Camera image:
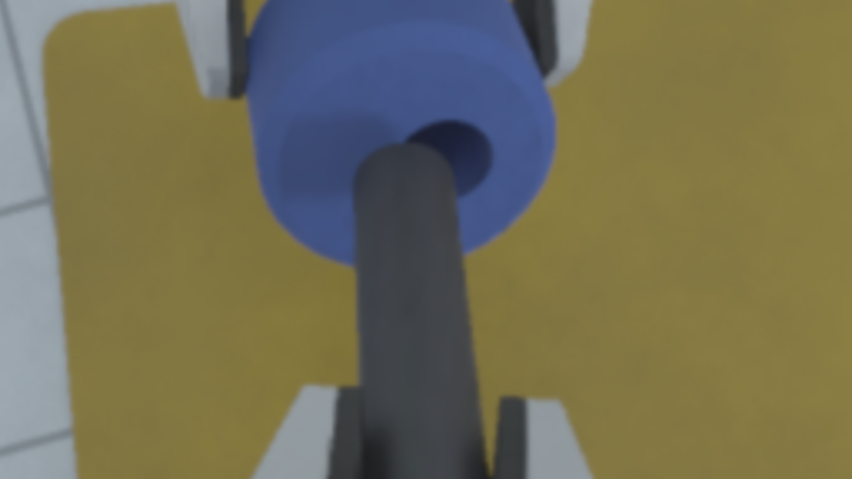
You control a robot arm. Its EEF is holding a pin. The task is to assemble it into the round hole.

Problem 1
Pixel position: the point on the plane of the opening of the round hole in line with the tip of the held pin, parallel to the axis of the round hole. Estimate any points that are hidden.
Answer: (394, 150)

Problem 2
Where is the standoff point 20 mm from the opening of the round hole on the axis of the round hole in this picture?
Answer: (475, 260)

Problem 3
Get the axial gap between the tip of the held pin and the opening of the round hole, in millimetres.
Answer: 7.3 mm

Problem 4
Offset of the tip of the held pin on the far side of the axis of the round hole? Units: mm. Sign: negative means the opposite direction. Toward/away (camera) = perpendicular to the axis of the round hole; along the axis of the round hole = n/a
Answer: -3.9

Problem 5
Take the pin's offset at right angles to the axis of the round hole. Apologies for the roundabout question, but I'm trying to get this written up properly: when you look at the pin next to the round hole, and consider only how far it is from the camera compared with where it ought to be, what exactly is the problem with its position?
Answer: It's too close to the camera

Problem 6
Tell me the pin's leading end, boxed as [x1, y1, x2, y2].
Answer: [353, 142, 454, 225]

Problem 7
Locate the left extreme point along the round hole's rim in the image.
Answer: (396, 175)

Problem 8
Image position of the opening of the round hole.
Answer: (444, 161)

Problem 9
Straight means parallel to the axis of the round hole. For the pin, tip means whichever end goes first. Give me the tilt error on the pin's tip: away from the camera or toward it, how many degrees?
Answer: Away from the camera, 3.1°

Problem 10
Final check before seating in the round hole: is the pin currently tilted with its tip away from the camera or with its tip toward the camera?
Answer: It is tilted with its tip 3.1° away from the camera.

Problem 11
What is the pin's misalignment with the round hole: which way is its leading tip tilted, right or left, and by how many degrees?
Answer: Right, 6.1 degrees

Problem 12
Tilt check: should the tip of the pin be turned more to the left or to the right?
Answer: left

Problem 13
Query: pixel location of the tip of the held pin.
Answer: (403, 184)

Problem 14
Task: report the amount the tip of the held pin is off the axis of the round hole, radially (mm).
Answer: 6.8 mm
